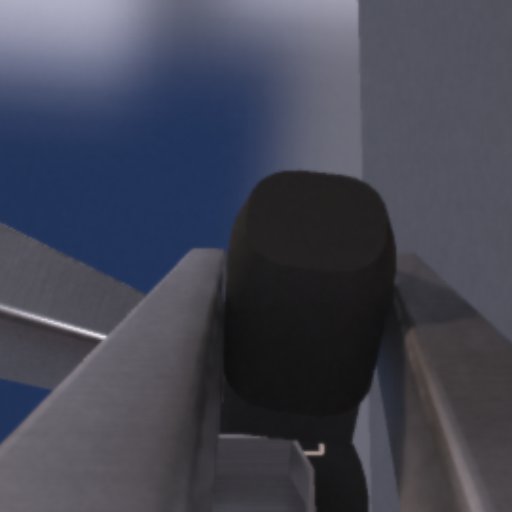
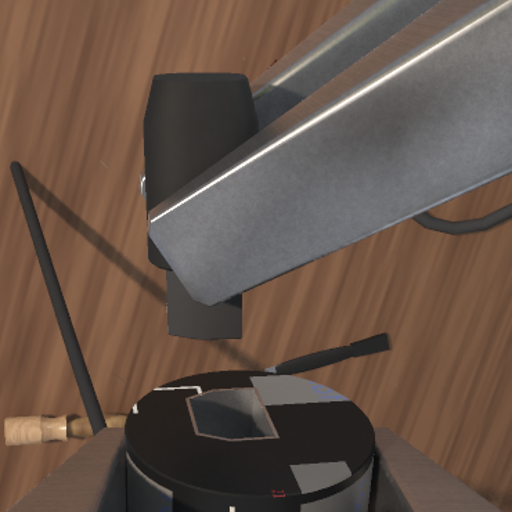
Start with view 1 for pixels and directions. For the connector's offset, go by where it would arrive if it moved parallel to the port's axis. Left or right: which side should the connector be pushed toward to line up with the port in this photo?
left
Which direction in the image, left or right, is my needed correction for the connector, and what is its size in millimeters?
Left, 4.9 mm
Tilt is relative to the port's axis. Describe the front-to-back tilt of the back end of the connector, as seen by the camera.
Leaning away from the camera
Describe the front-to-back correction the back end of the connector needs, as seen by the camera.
Leaning toward the camera
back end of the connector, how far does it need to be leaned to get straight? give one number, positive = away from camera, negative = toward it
-2°
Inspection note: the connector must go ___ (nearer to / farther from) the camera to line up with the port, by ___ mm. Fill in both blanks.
Nearer to, 4.1 mm
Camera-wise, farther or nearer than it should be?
Farther
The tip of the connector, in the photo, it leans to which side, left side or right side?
left
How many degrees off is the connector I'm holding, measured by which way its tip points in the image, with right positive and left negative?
-2°
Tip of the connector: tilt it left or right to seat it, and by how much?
Right by 2°
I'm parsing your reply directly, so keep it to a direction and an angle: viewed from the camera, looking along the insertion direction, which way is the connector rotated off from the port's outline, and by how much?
clockwise 7°
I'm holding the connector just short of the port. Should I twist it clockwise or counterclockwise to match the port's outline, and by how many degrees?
Counterclockwise, 7 degrees.
